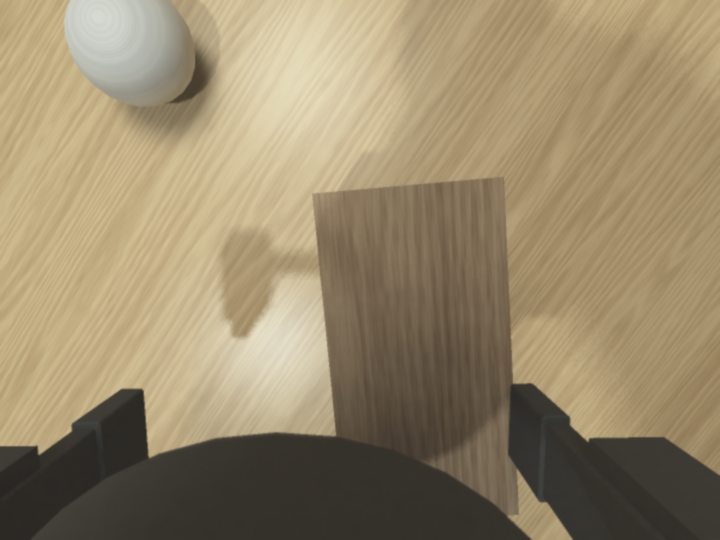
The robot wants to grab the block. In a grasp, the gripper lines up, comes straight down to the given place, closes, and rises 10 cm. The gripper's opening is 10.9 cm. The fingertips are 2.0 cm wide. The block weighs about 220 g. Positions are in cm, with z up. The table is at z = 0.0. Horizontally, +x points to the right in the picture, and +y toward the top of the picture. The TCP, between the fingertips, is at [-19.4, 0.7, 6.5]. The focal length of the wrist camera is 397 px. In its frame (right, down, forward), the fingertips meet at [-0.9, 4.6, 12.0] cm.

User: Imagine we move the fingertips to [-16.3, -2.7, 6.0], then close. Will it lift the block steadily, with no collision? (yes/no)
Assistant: yes

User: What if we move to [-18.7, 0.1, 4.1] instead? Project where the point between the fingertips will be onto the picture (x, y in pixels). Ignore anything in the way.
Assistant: [351, 405]

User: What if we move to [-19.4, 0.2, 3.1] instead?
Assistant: [334, 390]
